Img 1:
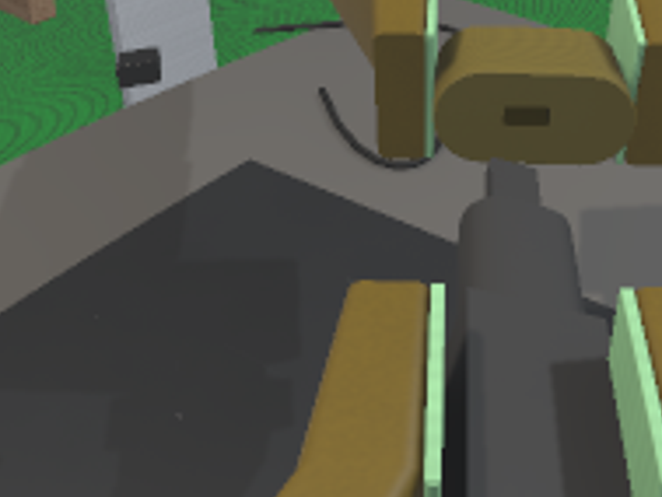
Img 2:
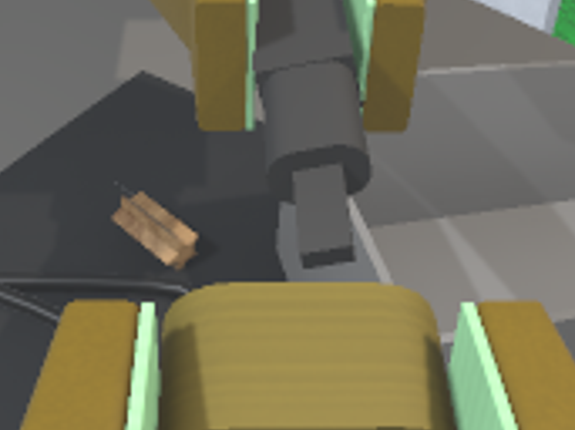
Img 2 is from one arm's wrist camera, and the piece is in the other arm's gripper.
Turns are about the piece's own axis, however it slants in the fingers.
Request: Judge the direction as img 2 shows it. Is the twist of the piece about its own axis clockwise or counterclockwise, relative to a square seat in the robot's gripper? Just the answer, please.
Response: Counterclockwise
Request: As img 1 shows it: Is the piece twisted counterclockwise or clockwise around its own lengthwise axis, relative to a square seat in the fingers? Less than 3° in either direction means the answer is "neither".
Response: Clockwise
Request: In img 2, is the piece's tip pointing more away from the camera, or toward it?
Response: Toward
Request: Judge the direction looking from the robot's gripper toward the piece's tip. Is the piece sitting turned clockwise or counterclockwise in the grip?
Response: Clockwise
